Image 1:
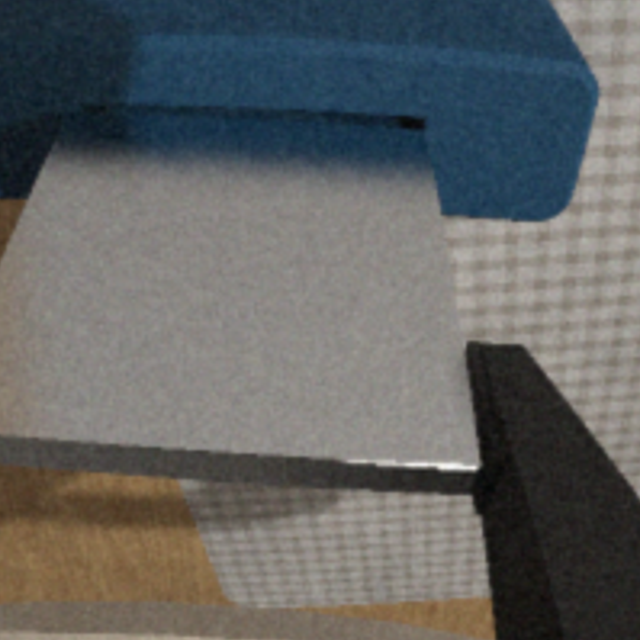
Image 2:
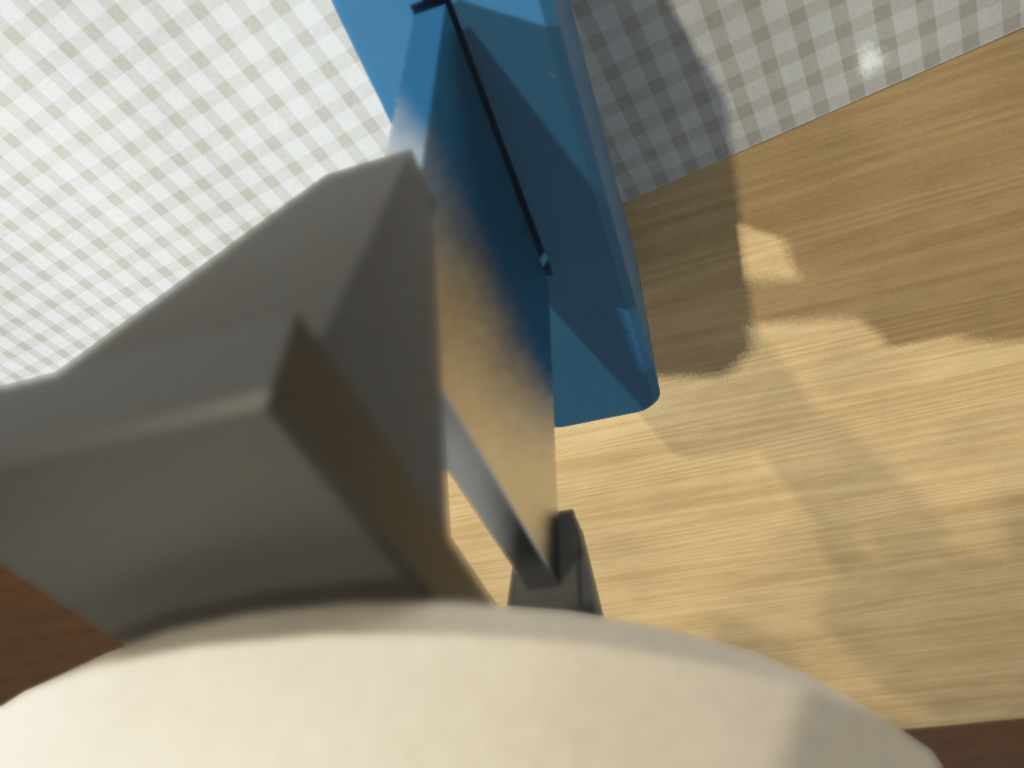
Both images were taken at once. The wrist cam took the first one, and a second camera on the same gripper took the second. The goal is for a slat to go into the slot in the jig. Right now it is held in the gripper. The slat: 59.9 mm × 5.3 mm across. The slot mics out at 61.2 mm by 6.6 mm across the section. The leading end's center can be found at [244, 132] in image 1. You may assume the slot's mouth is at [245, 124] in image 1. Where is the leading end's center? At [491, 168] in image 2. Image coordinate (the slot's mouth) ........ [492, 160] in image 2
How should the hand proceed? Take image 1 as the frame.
It's lined up and straight, so slide it straight in.
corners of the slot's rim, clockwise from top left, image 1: [66, 104], [427, 117], [422, 150], [70, 136]
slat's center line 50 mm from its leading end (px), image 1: [216, 339]
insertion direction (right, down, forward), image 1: [0.07, -0.71, 0.70]
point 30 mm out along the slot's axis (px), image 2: [489, 263]
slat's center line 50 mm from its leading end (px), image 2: [483, 368]
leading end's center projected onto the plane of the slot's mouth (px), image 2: [491, 159]
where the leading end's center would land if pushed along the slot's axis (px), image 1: [245, 123]
